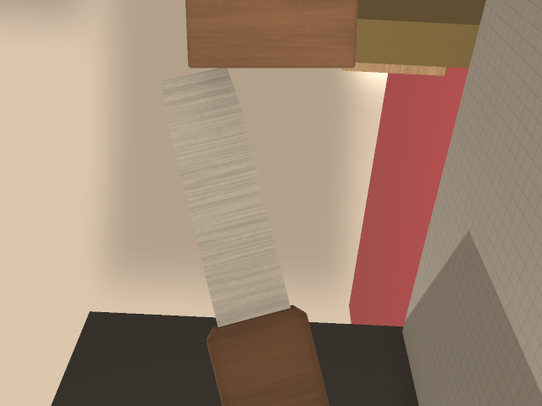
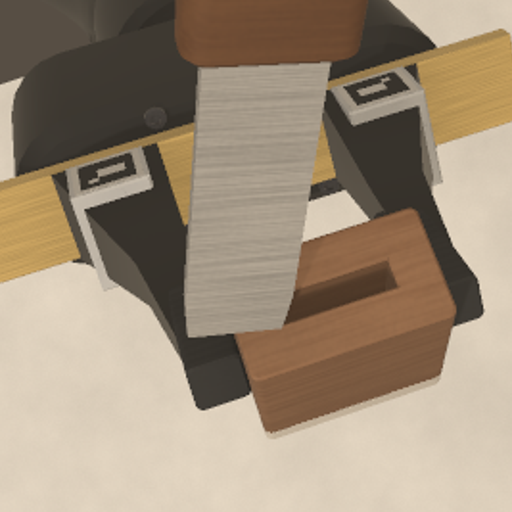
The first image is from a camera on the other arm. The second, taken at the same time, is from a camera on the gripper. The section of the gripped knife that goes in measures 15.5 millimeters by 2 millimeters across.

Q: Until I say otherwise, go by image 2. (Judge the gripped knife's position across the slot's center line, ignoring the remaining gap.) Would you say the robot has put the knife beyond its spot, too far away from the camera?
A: No

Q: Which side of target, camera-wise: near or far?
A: Near.

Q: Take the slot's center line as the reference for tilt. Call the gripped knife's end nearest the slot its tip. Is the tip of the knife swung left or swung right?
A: It's swung left.

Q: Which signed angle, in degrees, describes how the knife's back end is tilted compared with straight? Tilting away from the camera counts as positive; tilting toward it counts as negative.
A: +19°

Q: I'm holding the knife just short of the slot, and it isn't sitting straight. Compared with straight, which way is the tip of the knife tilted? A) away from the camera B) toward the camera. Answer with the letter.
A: B

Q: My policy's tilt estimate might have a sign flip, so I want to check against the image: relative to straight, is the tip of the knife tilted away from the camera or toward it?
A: The tip is tilted toward the camera.

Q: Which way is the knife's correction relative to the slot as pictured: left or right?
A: Right

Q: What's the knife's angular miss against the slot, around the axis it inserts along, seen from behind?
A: 7 degrees clockwise
